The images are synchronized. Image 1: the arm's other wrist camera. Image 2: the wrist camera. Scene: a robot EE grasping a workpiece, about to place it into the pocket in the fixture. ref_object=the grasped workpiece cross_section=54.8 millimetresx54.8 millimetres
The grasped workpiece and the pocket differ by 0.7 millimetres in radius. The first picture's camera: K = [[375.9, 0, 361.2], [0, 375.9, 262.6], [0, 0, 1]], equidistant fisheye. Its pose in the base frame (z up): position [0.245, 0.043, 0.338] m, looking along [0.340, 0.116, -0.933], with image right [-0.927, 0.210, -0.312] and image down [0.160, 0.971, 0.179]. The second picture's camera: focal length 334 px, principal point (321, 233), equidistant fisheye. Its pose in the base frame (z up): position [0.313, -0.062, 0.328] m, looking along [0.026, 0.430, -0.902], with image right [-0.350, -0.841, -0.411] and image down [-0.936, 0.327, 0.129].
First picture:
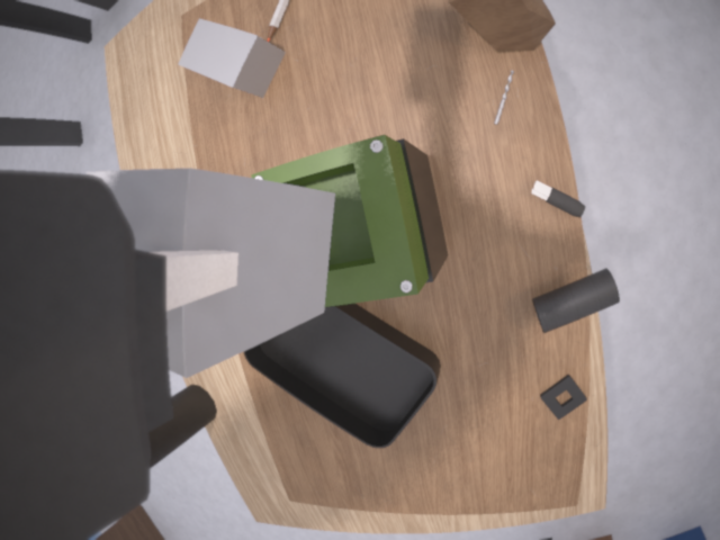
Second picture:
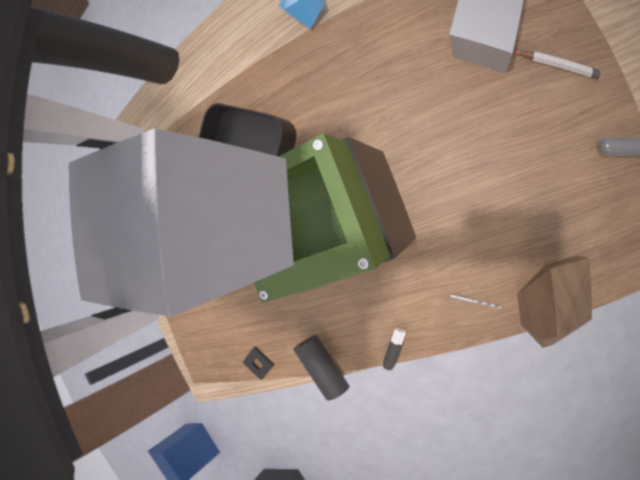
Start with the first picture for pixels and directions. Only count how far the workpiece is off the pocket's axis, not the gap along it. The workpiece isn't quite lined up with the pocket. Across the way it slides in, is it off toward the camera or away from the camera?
away

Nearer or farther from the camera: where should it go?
nearer

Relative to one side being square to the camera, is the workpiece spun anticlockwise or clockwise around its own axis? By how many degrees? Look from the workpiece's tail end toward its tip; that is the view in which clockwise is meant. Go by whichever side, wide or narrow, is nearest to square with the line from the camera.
Clockwise, 12°

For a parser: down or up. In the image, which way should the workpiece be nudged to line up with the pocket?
up

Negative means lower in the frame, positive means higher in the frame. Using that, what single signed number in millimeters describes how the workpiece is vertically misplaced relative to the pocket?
-7.1 mm

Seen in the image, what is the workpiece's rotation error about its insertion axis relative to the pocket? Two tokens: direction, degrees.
clockwise 17

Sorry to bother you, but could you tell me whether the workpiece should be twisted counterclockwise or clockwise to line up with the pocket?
Counterclockwise

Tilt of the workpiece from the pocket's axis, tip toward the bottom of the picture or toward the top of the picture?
Down

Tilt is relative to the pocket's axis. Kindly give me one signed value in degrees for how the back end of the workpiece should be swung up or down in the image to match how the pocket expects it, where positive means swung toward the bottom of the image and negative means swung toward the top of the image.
+5°

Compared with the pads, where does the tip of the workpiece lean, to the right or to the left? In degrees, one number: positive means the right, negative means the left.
0
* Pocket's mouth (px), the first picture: (318, 223)
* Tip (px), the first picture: (278, 246)
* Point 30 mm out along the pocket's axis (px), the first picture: (293, 228)
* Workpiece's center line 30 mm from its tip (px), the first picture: (240, 250)
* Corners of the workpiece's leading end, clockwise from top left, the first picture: (239, 187), (335, 193), (324, 312), (232, 291)
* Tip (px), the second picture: (244, 215)
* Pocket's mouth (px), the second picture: (292, 214)
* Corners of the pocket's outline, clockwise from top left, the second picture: (245, 191), (314, 155), (347, 242), (273, 269)
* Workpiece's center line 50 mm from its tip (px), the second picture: (181, 220)
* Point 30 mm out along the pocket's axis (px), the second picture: (266, 219)
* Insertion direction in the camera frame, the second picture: [0.41, -0.13, 0.90]
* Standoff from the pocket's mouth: 38.2 mm
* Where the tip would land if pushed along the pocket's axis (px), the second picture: (280, 210)
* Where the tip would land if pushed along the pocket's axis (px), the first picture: (312, 237)

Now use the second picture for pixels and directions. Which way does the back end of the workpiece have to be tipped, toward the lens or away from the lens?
Away from the lens

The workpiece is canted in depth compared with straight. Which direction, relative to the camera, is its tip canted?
Away from the camera
